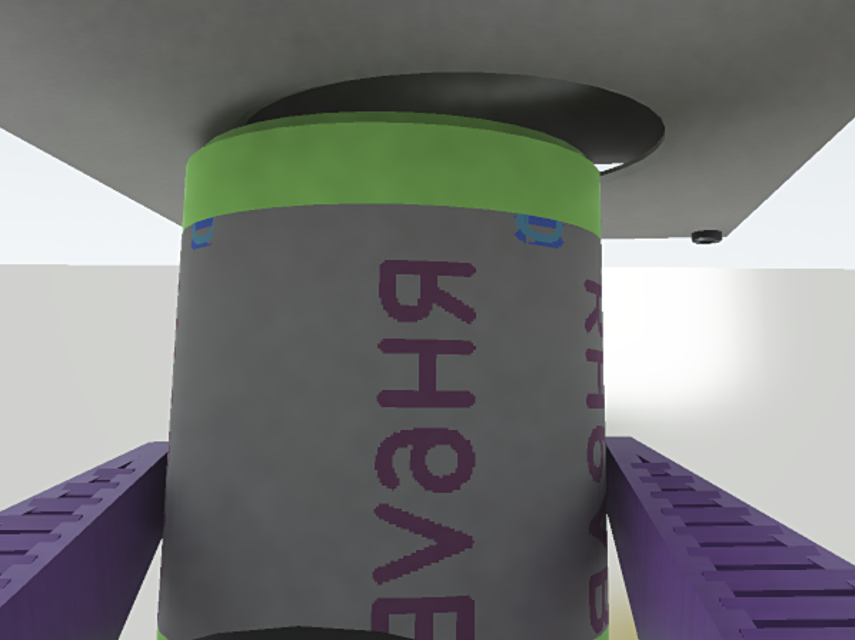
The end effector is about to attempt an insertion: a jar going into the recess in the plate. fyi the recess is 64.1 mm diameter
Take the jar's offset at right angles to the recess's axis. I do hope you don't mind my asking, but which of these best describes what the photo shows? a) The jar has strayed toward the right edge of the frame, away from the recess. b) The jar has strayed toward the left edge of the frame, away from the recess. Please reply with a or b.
b
